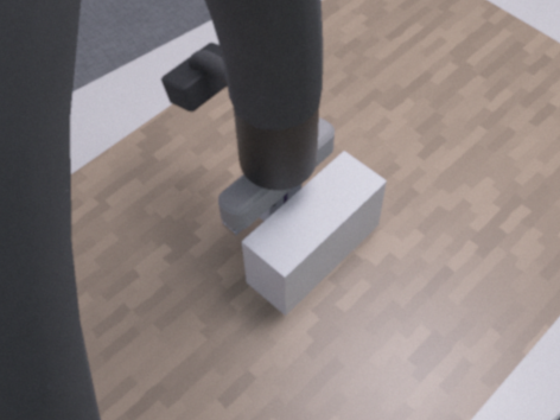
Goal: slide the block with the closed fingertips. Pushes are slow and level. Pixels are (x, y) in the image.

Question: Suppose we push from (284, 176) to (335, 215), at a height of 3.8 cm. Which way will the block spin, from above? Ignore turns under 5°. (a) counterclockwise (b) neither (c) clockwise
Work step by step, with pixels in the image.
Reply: In the image, it goes mostly right.
The center of mass is at (315, 232).
The push's line passes above the center of mass.
Pushing right, above the center of mass, turns it clockwise.
Answer: c
